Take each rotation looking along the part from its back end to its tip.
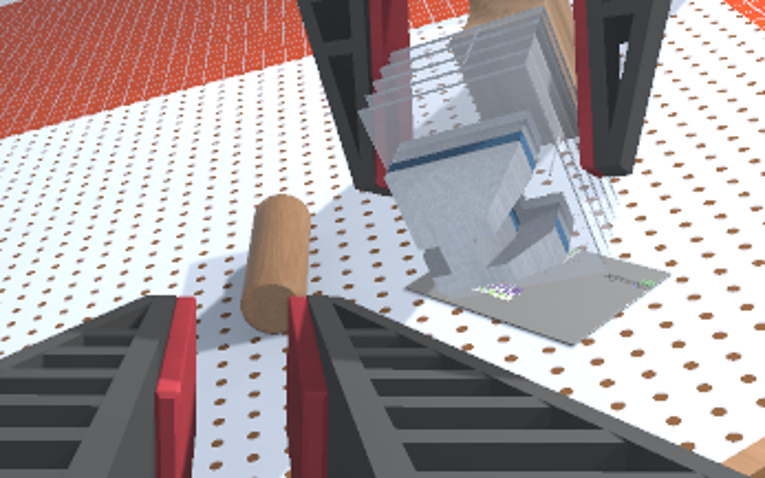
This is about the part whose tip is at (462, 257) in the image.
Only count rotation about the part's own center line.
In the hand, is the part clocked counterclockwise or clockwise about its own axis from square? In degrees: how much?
Clockwise, 11 deg
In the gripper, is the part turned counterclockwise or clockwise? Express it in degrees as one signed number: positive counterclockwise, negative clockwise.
-11
